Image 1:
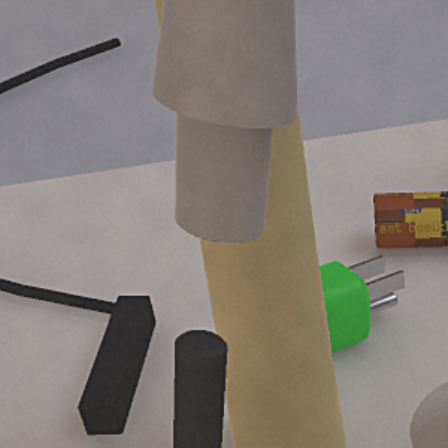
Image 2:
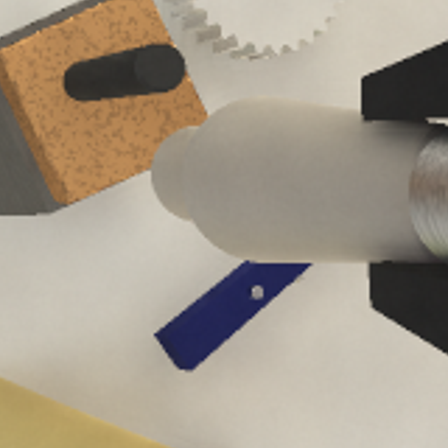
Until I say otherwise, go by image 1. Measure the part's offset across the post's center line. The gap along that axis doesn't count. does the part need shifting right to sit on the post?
no
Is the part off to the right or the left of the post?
It's off to the right.
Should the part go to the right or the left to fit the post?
It should go to the left.
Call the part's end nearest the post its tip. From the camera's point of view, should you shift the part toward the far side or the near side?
The near side
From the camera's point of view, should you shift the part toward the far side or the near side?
The near side
